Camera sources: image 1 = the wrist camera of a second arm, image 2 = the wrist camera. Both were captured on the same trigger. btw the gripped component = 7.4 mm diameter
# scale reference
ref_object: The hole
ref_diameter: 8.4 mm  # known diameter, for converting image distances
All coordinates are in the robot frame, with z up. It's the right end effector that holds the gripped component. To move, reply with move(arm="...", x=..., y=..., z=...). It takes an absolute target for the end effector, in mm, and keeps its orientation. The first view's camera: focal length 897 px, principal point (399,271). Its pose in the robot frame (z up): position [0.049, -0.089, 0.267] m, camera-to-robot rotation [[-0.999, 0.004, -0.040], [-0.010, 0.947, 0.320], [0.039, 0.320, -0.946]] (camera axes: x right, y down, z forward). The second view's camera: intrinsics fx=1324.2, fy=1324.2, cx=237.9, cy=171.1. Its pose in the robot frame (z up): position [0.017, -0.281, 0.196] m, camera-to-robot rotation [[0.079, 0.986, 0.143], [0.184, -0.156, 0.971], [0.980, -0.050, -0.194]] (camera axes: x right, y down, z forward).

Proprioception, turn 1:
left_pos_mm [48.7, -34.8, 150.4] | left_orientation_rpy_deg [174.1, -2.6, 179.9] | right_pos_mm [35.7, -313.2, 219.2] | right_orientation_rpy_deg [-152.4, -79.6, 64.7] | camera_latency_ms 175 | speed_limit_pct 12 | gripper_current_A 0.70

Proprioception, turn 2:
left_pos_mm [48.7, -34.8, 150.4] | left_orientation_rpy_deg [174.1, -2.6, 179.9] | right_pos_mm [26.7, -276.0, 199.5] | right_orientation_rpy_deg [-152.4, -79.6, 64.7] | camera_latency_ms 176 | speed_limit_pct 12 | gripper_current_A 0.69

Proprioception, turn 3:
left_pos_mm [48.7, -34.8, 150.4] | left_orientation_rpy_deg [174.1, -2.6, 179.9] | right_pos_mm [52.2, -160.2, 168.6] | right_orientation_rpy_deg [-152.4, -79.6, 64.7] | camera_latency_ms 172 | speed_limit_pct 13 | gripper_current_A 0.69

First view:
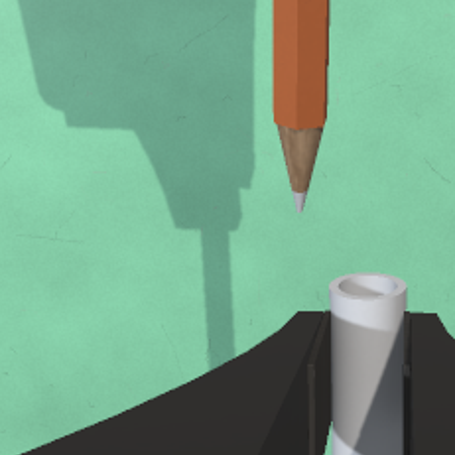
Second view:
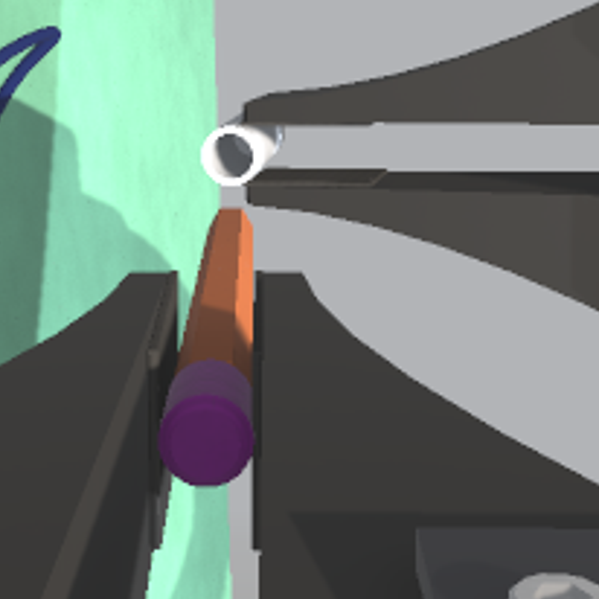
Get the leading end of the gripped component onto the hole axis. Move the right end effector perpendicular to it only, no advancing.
move(arm="right", x=43.0, y=-160.2, z=167.2)
